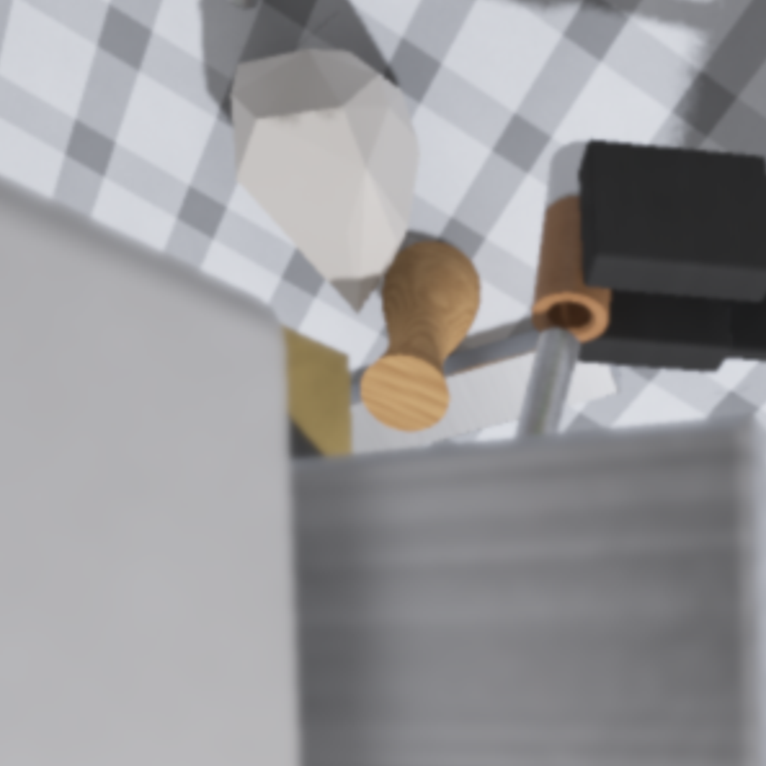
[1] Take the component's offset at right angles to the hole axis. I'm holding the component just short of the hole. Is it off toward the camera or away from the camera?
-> It's off away from the camera.
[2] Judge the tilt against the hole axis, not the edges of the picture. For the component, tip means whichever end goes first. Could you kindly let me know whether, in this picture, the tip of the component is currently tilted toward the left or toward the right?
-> The tip is tilted toward the right.
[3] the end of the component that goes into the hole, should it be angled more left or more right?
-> left
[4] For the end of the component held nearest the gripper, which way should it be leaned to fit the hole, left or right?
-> right
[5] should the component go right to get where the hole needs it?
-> yes
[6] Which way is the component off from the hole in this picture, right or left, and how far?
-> Left, 0.9 mm
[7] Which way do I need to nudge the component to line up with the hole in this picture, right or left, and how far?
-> Right, 0.9 mm
